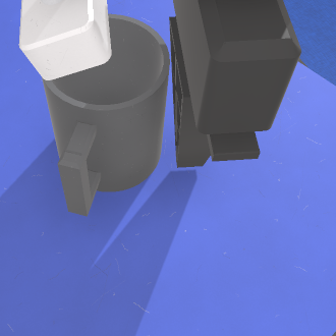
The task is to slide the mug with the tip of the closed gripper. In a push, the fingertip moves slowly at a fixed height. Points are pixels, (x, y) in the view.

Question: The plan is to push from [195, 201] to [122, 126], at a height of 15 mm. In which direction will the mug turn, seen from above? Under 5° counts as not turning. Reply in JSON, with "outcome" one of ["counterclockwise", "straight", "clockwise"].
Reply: {"outcome": "counterclockwise"}
